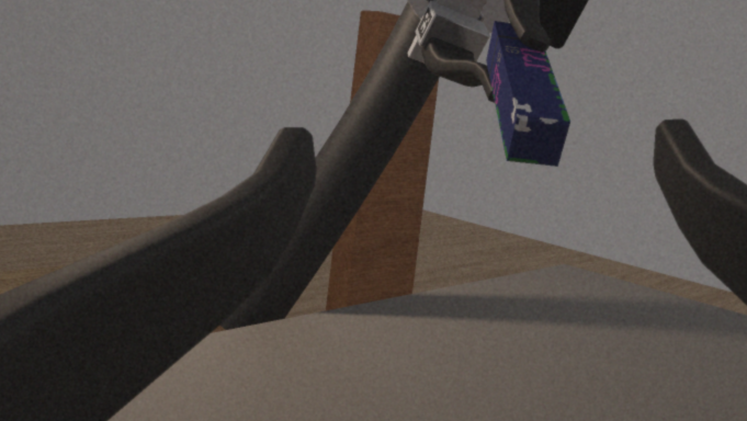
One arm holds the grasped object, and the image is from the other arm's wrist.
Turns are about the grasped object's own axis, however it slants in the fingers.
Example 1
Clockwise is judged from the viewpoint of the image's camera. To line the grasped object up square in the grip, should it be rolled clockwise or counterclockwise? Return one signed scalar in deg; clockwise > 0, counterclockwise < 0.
+16

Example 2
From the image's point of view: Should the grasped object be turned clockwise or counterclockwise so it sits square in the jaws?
clockwise
